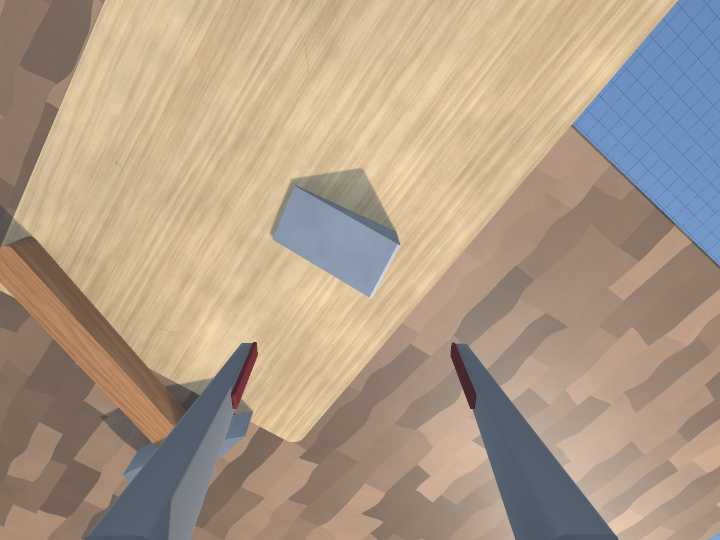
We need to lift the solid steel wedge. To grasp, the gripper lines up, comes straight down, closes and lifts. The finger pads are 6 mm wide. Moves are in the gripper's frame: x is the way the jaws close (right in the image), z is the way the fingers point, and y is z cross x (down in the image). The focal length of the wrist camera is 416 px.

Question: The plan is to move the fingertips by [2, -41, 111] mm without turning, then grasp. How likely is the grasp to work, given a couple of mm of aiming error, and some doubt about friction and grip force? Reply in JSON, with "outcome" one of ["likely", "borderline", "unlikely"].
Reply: {"outcome": "unlikely"}
